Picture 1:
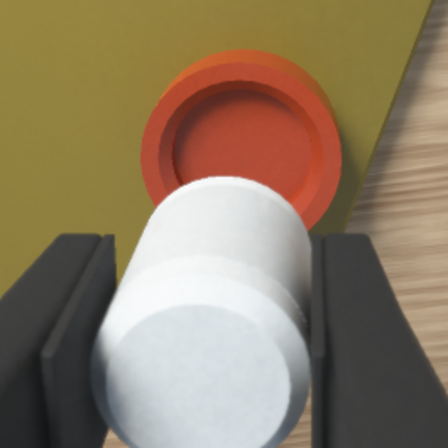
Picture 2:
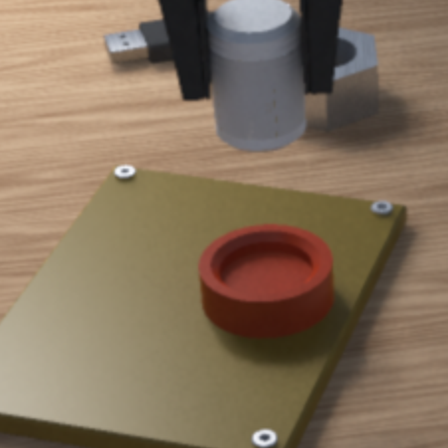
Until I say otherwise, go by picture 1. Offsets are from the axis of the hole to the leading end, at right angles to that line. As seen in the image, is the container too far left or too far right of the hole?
Too far right

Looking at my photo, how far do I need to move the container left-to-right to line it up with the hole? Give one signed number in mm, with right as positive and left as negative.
-1.0 mm
